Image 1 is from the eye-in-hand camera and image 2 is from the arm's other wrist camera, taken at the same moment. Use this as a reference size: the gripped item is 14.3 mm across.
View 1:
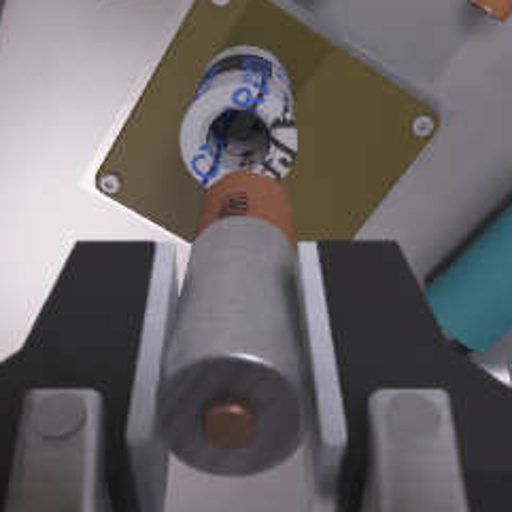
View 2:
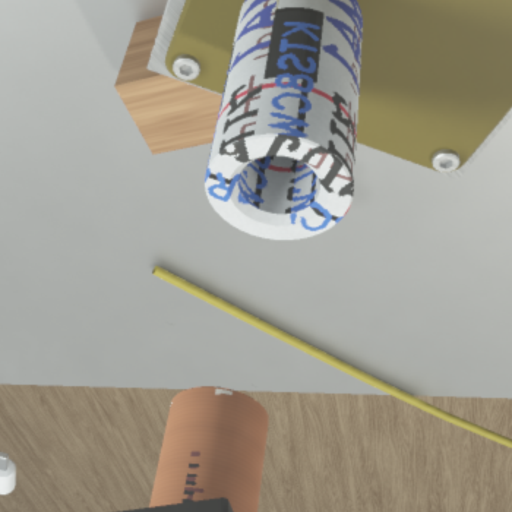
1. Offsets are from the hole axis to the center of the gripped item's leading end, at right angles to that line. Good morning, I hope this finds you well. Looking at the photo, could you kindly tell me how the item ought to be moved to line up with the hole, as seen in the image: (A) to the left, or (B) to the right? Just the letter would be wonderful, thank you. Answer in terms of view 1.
A
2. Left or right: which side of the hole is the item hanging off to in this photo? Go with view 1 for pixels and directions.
right
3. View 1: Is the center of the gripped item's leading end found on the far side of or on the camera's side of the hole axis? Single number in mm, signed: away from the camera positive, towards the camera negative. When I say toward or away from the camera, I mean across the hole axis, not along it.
-4
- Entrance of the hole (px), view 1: (238, 142)
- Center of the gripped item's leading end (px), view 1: (246, 210)
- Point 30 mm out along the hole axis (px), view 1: (232, 190)
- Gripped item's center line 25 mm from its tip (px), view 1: (240, 287)
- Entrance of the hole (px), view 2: (277, 191)
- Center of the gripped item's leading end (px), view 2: (219, 410)
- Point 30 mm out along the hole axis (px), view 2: (259, 325)
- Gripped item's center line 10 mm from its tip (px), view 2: (209, 474)
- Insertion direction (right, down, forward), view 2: [0.17, -0.76, 0.62]
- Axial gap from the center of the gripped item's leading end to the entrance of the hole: 48 mm
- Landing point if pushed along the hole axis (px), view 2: (256, 180)
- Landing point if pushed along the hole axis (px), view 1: (252, 128)
